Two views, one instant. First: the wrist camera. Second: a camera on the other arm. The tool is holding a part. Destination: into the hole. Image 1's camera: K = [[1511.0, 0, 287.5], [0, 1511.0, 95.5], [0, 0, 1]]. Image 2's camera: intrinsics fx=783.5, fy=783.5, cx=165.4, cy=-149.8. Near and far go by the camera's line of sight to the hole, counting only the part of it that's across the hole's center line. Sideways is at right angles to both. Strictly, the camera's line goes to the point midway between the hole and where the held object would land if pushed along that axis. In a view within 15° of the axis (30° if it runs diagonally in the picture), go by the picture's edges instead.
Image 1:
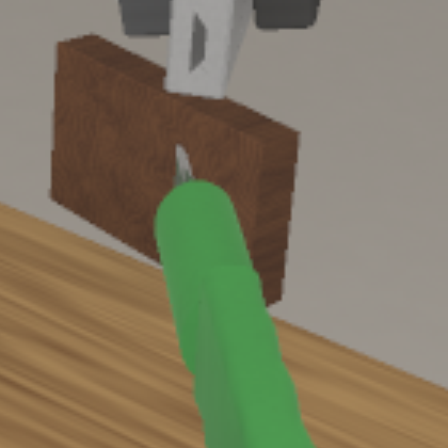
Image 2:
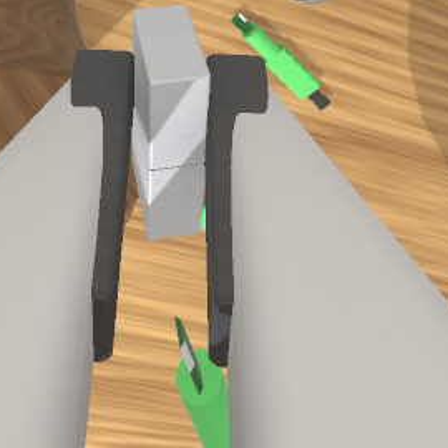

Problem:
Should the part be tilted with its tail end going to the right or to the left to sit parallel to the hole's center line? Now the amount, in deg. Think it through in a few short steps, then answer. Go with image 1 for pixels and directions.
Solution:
Leading end at (180, 168)
30 mm back along its center line: (230, 352)
If it were straight, that would be at (108, 365)
The difference has a component of 108.7 px to the right
At about 14.09 px/mm, that's 108.7 / 14.09 = 7.7 mm
Its tail end leans asin(7.7 / 30) = 15° that way, so its leading end points to the left
=> 15° left
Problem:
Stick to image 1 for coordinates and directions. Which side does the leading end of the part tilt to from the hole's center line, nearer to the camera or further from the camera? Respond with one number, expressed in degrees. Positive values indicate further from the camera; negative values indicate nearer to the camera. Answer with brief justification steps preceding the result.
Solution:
Leading end at (180, 168)
30 mm back along its center line: (230, 352)
If it were straight, that would be at (108, 365)
The difference has a component of 43.9 px nearer to the camera
At about 11.55 px/mm, that's 43.9 / 11.55 = 3.8 mm
Its tail end leans asin(3.8 / 30) = 7° that way, so its leading end points further from the camera
=> 7
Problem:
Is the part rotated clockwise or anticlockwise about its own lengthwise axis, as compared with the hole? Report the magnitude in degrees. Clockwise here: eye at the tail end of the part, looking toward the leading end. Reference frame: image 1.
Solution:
2° anticlockwise
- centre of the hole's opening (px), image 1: (198, 44)
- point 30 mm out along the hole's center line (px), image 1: (143, 179)
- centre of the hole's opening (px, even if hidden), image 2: (164, 195)
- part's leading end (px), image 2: (179, 331)
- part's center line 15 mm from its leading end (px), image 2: (206, 394)
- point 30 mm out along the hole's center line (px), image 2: (160, 347)
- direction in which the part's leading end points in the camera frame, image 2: [-0.27, -0.87, -0.41]
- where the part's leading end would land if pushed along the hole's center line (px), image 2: (186, 192)
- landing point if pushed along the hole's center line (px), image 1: (223, 47)
